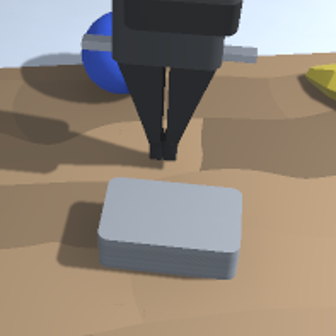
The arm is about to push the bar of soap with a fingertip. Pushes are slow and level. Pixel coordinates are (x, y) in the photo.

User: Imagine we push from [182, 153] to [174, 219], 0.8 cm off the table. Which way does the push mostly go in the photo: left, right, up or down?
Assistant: down

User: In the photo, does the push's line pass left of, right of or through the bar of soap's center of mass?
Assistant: Through it

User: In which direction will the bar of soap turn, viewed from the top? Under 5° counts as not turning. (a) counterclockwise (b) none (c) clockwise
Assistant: b
